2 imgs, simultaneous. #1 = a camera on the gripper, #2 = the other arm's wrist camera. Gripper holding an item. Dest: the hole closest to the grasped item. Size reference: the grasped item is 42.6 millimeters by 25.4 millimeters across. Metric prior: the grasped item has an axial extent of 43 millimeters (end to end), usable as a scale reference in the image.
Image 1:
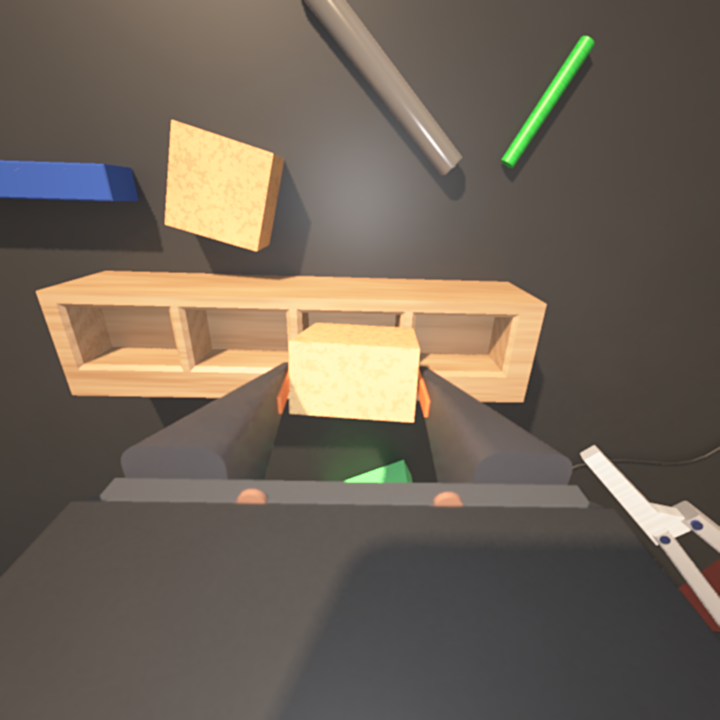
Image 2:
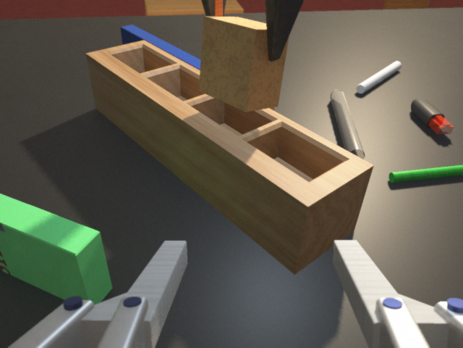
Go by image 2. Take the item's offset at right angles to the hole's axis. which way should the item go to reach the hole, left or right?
left
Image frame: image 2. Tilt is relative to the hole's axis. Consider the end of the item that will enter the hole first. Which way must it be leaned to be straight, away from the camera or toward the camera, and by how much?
Away from the camera, 11°
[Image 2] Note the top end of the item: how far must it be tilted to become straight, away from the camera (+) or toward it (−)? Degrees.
-11°
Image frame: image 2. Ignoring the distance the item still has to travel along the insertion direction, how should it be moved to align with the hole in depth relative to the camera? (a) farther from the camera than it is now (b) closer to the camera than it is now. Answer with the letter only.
a
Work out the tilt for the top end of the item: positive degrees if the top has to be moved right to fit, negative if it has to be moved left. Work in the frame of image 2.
-4°
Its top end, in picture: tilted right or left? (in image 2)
right
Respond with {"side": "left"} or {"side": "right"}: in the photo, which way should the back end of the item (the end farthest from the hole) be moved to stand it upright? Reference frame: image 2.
{"side": "left"}
